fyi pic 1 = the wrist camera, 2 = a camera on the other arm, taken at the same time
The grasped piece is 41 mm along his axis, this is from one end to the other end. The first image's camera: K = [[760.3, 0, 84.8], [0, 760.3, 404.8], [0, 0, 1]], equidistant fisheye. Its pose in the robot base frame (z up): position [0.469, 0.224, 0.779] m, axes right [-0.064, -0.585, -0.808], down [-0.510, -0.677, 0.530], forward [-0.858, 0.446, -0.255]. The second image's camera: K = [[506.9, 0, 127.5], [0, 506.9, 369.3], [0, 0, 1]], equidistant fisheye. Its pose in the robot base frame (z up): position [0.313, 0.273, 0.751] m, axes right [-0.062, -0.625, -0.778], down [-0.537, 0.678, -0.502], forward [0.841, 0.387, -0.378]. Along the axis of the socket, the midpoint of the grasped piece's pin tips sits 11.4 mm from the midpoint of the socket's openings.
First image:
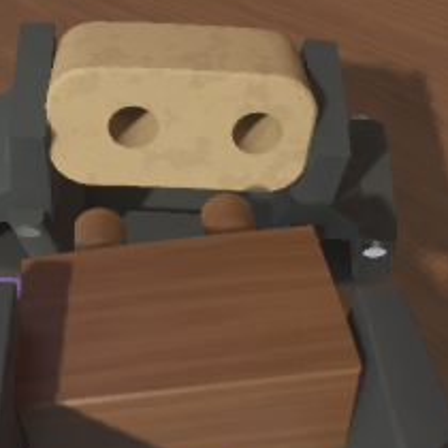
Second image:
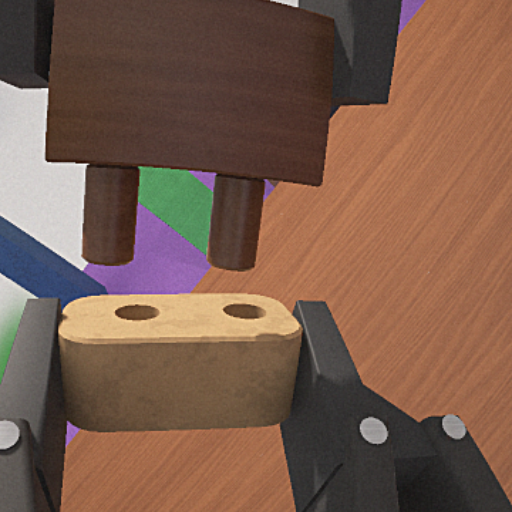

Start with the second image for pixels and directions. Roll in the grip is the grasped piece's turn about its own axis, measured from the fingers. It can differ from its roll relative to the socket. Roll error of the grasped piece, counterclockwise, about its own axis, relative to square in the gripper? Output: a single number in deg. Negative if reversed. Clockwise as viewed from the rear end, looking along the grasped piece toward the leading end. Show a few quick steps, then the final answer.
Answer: Across its leading end, its midline runs from (82, 260) to (251, 267)
Square in the fingers, that would run from (82, 257) to (255, 270)
So it's rolled about 8° counterclockwise
Final answer: 8

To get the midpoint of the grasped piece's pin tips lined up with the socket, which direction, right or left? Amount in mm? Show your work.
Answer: Leading end at (170, 263), socket at (191, 311)
Gap along the axis ≈ 11.4 mm
Pushed straight in, it lands at (169, 331)
Its miss has a component of 21.8 px left
Scale that way ≈ 5.86 px/mm
Offset = 21.8 / 5.86 = 3.7 mm
Final answer: Right, 3.7 mm

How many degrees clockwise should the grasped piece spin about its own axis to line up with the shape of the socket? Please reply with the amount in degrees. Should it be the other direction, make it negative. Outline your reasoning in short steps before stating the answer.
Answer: Across its leading end, its midline runs from (82, 260) to (251, 267)
Matched to the socket, that would run from (82, 257) to (255, 270)
So it's rolled about 8° counterclockwise
Final answer: 8

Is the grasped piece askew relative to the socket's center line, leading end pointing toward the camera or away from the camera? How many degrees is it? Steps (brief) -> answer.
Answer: Leading end at (170, 263)
30 mm back along its center line: (187, 68)
If it were straight, that would be at (171, 65)
The difference has a component of 1.3 px away from the camera
At about 0.85 px/mm, that's 1.3 / 0.85 = 1.5 mm
Its rear end leans asin(1.5 / 30) = 3° that way, so its leading end points toward the camera
Final answer: Toward, 3°

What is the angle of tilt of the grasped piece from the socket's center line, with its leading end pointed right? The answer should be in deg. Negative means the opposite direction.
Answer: -4

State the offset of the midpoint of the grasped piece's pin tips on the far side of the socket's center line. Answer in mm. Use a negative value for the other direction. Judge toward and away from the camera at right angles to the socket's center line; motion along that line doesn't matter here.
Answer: -9.7

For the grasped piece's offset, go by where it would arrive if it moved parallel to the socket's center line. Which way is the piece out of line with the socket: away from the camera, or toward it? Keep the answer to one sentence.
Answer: It is out of line toward the camera.

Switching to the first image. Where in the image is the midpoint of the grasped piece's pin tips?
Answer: (162, 218)

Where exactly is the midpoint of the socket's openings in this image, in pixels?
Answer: (195, 130)

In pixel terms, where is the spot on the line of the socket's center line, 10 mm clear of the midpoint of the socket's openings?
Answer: (198, 166)

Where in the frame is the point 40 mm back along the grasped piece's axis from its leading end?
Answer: (191, 426)

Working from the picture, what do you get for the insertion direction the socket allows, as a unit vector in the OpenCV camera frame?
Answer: [0.06, -0.80, 0.59]

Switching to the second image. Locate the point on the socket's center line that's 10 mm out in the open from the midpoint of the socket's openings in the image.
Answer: (193, 257)

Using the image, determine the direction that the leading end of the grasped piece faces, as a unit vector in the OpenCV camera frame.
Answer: [-0.07, 0.91, 0.41]

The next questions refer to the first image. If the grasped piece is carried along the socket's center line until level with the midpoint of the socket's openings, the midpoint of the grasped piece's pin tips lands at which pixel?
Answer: (161, 174)
